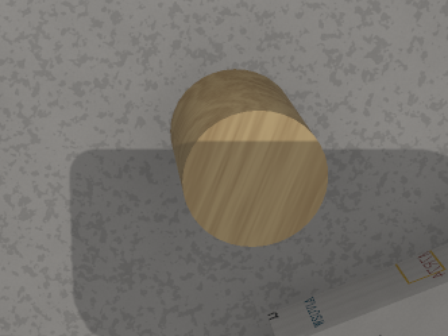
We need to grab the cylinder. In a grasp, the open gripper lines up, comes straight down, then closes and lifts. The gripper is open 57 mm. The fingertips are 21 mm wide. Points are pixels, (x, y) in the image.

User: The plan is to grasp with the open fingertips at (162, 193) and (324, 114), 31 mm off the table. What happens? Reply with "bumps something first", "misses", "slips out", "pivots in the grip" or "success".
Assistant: success
